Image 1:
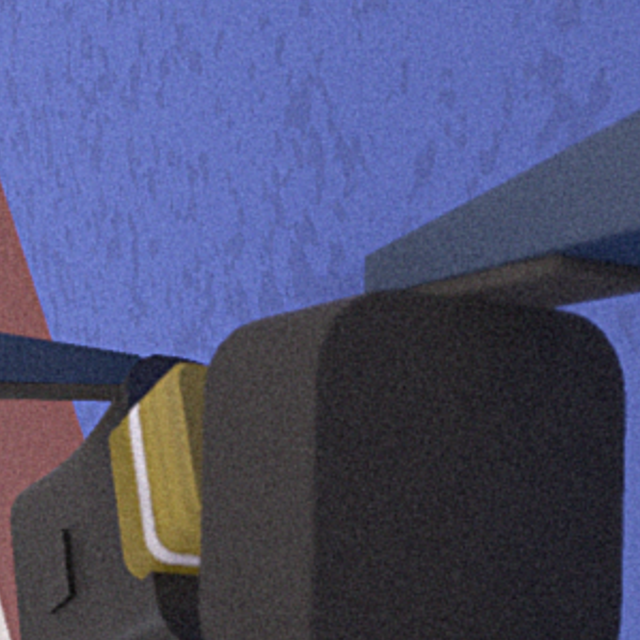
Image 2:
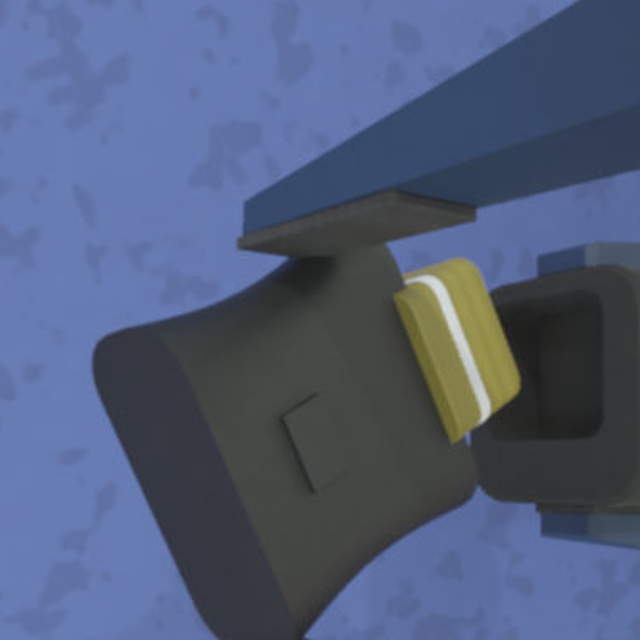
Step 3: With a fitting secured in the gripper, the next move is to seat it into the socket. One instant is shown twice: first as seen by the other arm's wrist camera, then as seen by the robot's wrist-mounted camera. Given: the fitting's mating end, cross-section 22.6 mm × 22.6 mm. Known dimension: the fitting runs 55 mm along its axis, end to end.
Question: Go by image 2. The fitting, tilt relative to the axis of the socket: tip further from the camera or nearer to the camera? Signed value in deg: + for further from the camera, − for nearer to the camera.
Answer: 13
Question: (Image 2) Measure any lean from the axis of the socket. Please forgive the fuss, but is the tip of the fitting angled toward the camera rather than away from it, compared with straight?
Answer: No
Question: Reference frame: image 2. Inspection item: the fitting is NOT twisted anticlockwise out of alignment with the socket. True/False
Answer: False
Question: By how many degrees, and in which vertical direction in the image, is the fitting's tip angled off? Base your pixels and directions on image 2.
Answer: 25° up
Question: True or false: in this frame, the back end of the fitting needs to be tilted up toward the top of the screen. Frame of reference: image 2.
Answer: True
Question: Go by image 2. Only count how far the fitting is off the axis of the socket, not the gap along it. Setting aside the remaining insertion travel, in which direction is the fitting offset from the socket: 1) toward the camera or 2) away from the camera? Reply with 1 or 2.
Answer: 2
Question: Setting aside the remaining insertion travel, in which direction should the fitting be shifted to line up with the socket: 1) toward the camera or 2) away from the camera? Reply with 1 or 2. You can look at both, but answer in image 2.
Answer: 1
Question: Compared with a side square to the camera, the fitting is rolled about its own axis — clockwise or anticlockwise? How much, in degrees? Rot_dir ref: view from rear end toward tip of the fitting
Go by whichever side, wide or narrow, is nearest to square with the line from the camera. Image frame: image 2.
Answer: 15° clockwise
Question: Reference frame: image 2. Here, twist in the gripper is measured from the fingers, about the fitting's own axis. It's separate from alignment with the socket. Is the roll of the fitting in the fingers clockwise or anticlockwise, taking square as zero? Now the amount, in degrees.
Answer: 8° anticlockwise
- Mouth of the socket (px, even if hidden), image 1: [357, 471]
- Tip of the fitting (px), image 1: [261, 447]
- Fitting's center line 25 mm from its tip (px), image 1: [165, 530]
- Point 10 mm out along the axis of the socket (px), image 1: [311, 472]
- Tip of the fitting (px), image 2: [441, 337]
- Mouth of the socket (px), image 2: [540, 368]
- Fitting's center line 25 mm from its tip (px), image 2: [342, 401]
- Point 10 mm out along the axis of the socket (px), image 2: [499, 364]
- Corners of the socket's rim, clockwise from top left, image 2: [485, 307], [602, 285], [604, 438], [486, 442]
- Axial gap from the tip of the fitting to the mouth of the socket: 2.27 cm
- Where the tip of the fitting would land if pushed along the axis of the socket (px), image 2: [539, 348]
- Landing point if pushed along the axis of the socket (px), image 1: [359, 441]
